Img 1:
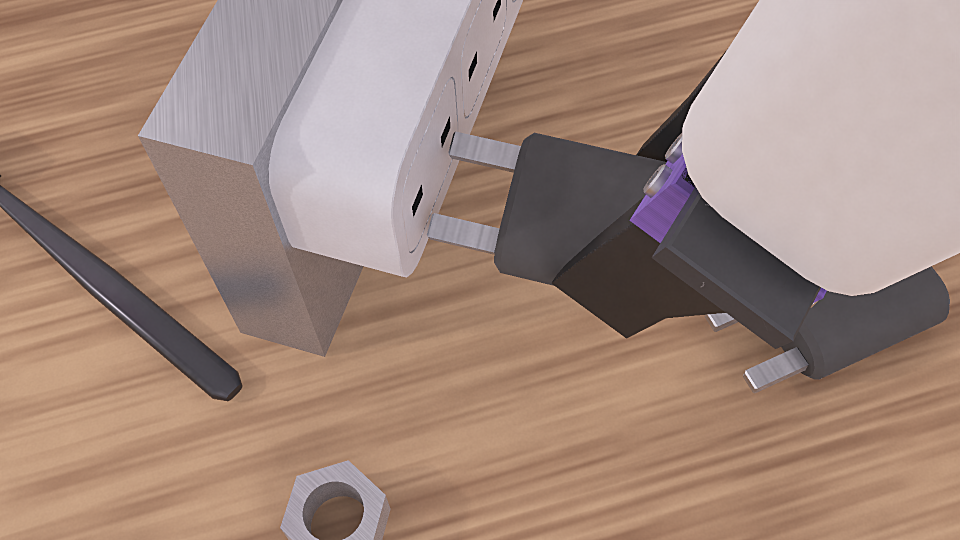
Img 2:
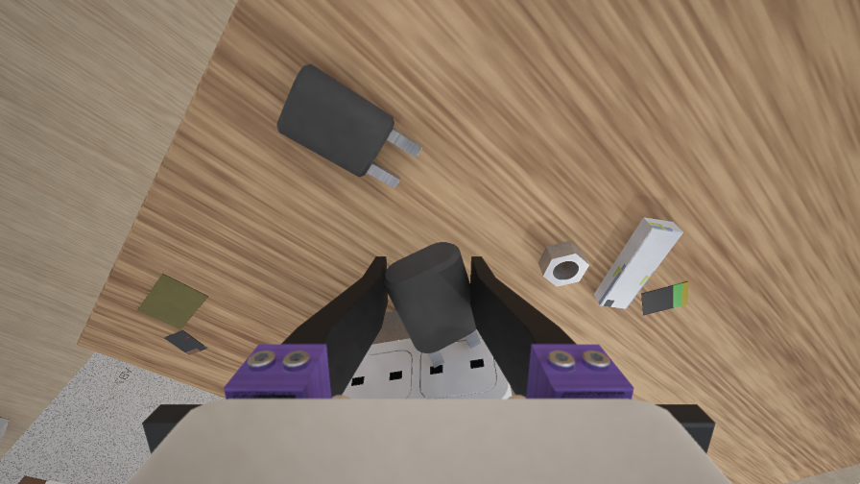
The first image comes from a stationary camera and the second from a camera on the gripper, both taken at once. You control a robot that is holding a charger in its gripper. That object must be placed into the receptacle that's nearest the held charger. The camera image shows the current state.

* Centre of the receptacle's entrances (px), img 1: (431,165)
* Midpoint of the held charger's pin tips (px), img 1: (440,185)
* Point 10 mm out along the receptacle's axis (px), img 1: (469,175)
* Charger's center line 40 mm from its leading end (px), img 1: (592,220)
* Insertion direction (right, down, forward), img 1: [-0.95, -0.25, 0.17]
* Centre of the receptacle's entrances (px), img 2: (456,366)
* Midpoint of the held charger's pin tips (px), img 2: (456,353)
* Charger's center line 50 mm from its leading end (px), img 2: (430,287)
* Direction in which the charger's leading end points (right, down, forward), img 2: [0.29, 0.79, 0.54]
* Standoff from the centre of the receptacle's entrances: 2 mm
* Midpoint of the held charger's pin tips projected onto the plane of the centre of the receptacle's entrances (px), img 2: (457,355)
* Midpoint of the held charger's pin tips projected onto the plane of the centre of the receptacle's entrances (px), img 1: (432,182)

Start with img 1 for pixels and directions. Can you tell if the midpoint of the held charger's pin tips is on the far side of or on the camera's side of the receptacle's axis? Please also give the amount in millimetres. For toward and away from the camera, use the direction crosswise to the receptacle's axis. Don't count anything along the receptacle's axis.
Far side, 5 mm

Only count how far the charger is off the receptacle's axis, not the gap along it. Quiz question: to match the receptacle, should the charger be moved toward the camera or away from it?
Toward it

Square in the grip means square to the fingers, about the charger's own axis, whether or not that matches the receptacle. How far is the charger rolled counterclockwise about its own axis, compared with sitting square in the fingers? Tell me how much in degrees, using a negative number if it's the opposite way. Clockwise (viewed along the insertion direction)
20.7

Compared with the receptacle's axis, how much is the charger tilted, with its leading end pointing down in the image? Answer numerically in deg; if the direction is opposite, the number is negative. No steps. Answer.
1.0

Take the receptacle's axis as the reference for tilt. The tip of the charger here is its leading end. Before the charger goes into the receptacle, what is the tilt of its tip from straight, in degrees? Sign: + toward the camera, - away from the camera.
+3.3°

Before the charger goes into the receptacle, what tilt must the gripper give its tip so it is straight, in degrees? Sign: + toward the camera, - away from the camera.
-3.3°

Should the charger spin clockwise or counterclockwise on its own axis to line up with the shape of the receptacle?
Clockwise

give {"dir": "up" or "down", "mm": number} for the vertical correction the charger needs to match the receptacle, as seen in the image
{"dir": "up", "mm": 4}

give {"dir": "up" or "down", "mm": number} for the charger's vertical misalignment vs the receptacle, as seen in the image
{"dir": "down", "mm": 4}

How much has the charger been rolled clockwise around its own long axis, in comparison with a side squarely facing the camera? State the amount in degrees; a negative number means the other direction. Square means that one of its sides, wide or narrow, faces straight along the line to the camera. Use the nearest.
10.8
